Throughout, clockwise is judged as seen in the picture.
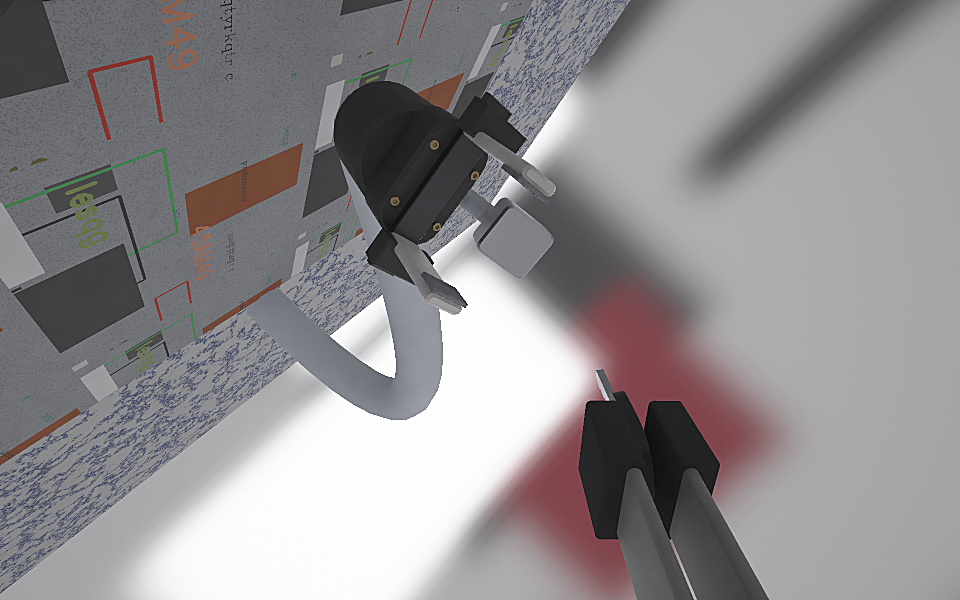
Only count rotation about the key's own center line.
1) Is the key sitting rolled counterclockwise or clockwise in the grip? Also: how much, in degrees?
13° counterclockwise

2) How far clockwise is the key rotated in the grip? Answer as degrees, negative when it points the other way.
-13
